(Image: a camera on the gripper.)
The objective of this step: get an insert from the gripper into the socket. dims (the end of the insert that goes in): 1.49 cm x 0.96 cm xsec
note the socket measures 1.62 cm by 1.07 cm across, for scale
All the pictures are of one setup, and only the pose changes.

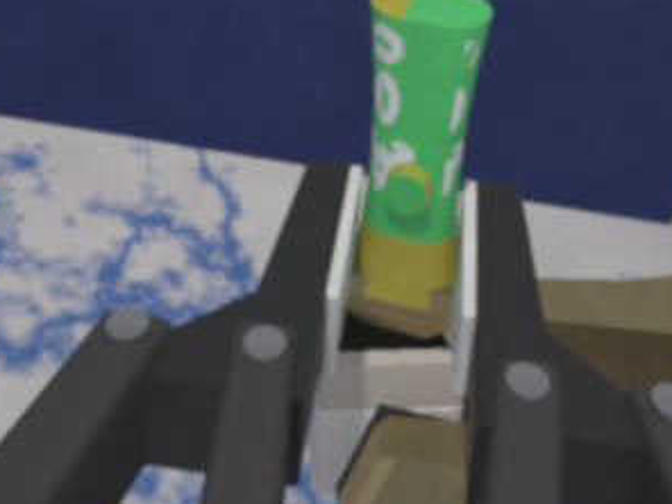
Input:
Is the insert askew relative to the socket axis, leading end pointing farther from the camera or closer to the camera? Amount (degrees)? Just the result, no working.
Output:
0.0°
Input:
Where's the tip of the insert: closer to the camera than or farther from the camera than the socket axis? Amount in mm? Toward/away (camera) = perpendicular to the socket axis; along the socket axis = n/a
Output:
1.2 mm closer
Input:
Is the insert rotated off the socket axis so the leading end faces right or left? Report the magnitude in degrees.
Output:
0.0°
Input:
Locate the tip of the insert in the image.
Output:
x=400, y=315
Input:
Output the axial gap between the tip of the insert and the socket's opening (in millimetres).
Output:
2.3

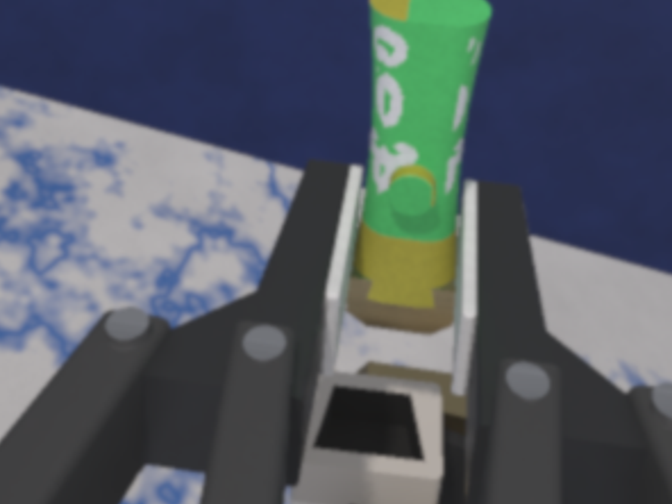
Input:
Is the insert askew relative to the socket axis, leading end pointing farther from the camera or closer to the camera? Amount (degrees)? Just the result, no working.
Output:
1.7° closer
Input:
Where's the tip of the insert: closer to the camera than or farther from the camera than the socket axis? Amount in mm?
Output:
2.2 mm farther
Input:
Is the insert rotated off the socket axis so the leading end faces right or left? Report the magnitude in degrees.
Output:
1.8° right
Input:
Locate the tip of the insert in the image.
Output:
x=399, y=315
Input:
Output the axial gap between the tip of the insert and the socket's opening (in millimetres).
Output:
18.4

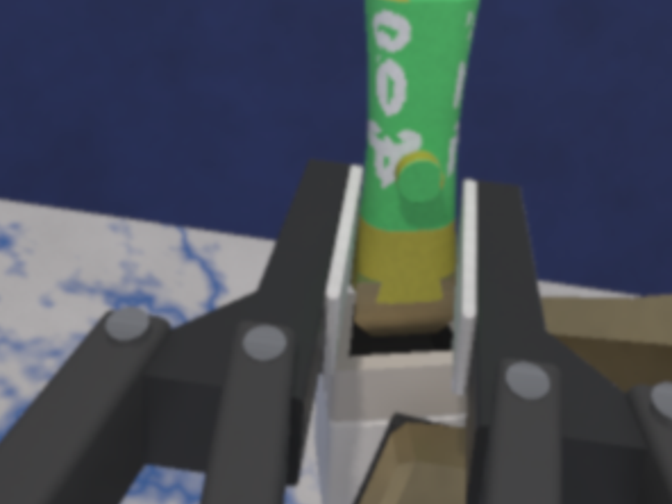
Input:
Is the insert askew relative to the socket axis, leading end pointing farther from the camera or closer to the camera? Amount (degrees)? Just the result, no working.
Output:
0.2° farther
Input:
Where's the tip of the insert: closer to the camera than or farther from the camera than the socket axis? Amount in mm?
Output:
0.4 mm farther
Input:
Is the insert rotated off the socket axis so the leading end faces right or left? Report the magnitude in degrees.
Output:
0.3° right
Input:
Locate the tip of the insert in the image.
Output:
x=400, y=320
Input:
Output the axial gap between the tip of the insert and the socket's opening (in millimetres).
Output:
0.7

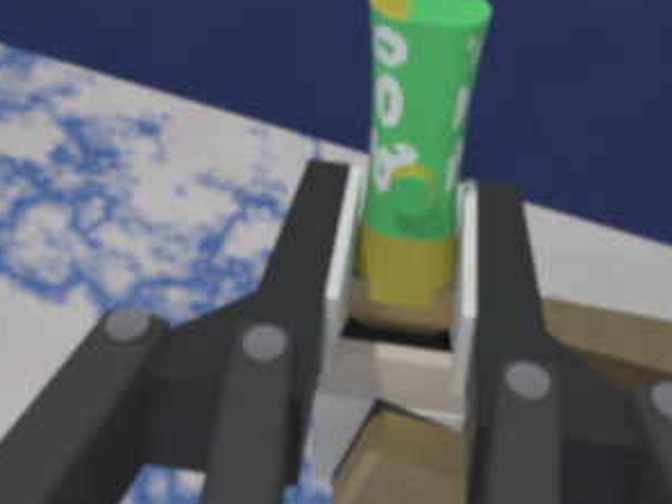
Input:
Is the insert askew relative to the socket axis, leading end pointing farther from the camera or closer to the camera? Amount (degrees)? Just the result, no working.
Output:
0.0°
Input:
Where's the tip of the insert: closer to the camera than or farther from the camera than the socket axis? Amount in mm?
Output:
0.0 mm
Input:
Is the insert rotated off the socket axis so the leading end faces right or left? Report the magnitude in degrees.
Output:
0.0°
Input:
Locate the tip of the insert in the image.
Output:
x=399, y=315
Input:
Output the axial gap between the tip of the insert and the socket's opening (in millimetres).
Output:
0.2

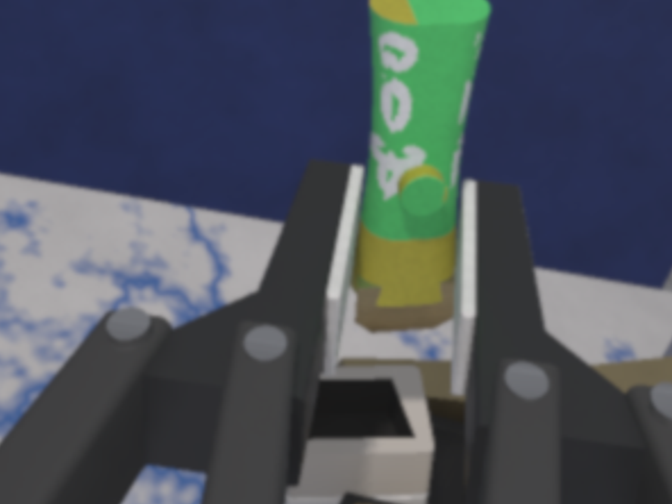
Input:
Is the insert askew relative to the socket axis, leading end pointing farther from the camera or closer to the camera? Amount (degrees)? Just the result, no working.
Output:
2.1° farther
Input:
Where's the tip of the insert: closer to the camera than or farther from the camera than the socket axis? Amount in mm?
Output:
1.7 mm closer
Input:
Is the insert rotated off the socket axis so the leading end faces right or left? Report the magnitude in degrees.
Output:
0.5° right
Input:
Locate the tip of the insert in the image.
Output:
x=398, y=315
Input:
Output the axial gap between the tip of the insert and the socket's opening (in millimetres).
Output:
19.0

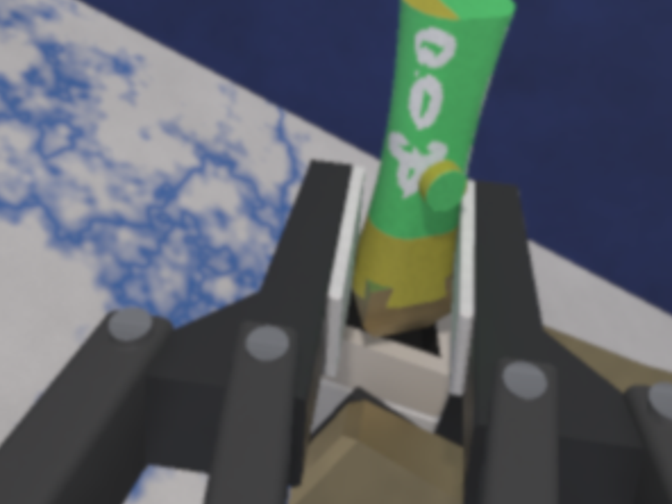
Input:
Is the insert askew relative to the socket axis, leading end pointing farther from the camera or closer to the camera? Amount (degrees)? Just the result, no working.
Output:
2.5° closer
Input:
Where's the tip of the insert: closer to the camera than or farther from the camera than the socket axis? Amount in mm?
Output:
1.9 mm closer
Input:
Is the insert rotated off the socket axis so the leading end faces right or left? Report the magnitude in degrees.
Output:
6.8° right
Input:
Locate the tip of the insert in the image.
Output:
x=392, y=316
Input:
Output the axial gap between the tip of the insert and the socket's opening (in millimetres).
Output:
0.9

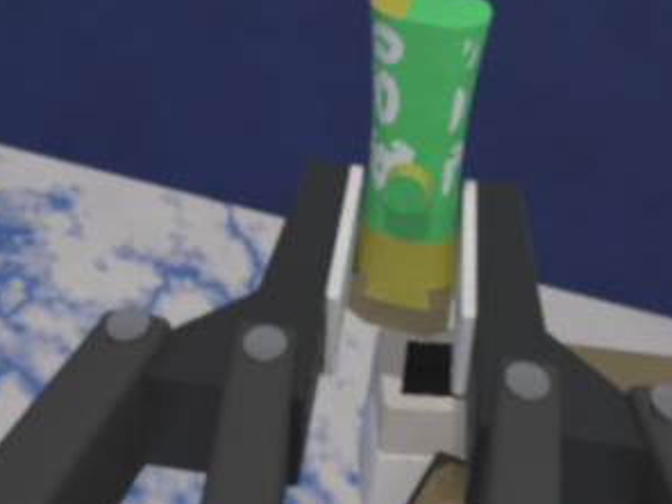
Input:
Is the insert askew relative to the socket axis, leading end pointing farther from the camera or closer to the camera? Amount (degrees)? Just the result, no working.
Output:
4.8° farther
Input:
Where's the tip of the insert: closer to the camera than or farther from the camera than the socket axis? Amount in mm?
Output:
5.7 mm closer
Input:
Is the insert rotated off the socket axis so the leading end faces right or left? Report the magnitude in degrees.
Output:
2.9° right
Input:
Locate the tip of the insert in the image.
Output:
x=399, y=315
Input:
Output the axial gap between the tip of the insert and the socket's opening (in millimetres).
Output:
11.7

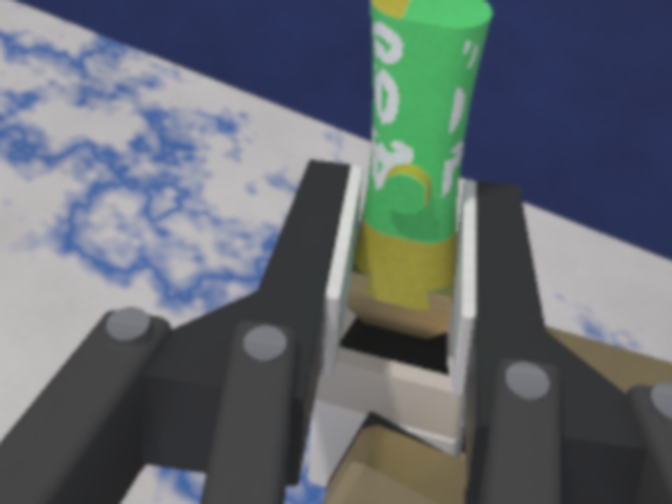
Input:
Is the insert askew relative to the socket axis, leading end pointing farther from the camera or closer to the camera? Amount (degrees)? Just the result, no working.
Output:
0.0°
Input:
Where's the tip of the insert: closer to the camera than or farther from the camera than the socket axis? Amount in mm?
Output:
0.1 mm farther
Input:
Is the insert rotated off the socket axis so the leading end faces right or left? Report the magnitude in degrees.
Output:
0.1° left
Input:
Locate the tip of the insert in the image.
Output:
x=399, y=315
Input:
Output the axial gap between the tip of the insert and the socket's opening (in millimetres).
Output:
2.9
